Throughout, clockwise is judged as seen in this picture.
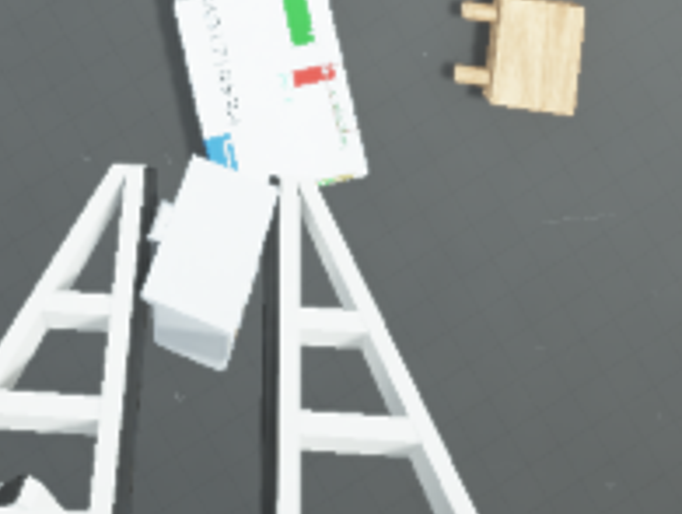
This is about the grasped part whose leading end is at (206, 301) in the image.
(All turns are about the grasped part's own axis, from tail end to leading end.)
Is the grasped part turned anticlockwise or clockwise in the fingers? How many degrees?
17° clockwise
